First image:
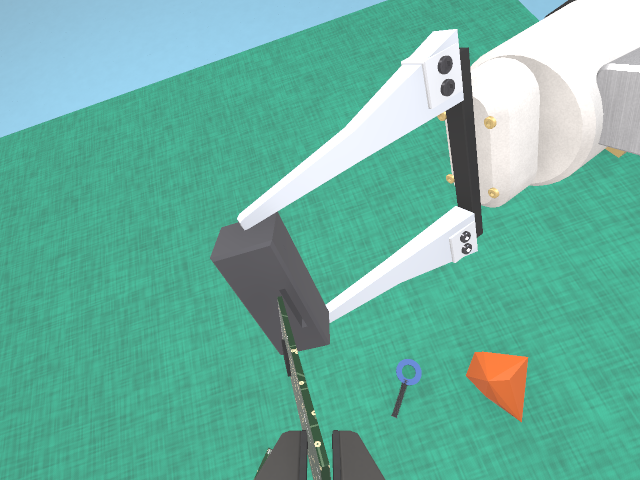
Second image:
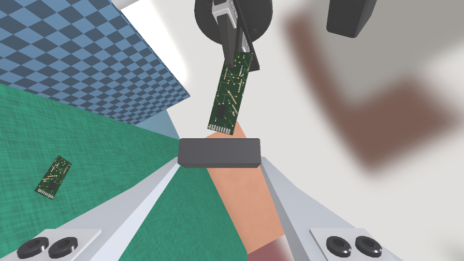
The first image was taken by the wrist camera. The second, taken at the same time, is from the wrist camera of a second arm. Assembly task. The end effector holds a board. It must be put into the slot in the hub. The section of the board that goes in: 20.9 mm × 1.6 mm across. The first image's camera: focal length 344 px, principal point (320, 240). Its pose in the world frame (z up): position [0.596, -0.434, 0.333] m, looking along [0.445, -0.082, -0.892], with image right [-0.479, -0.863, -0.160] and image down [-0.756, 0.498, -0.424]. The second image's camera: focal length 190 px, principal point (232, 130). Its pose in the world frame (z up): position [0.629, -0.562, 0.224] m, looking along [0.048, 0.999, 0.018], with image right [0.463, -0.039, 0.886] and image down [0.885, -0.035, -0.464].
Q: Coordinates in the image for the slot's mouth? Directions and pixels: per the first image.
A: (293, 309)

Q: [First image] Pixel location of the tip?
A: (283, 323)

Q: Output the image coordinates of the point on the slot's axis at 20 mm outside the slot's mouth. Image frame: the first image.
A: (290, 358)

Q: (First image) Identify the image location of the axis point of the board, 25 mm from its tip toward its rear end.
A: (294, 371)

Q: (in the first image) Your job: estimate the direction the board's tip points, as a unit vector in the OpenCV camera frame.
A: [-0.23, -0.29, 0.93]

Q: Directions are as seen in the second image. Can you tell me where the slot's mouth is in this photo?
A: (216, 139)

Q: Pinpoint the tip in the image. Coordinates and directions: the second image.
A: (219, 132)

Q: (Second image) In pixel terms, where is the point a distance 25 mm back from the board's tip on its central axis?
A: (227, 99)

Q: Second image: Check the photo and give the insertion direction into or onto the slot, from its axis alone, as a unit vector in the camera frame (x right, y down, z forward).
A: [0.00, 0.94, -0.33]

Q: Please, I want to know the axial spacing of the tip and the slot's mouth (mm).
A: 7

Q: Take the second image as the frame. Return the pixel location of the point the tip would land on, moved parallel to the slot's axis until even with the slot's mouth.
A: (219, 141)

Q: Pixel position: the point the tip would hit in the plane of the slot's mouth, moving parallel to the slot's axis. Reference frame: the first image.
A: (284, 307)

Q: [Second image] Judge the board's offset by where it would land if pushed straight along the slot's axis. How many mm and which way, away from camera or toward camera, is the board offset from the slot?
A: 3 mm away from the camera.

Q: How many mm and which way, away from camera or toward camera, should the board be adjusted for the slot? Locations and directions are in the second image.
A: 3 mm toward the camera.

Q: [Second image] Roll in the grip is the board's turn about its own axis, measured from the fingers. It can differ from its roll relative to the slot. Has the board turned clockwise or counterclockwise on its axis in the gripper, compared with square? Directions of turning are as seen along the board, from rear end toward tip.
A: counterclockwise

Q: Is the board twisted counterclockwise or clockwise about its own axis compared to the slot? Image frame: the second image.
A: clockwise

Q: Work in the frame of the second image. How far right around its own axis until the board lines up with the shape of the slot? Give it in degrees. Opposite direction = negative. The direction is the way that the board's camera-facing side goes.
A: +17

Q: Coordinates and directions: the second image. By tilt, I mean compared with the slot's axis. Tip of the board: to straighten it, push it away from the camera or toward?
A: Toward

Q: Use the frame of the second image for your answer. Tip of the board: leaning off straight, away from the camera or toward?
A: Away

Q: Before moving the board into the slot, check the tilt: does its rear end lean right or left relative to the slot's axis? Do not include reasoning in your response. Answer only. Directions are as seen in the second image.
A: right

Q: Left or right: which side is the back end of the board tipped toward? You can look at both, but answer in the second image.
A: Right

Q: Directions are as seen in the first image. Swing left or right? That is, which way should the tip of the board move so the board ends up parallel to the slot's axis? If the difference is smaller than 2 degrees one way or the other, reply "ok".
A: right

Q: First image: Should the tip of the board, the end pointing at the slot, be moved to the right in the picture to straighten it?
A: Yes
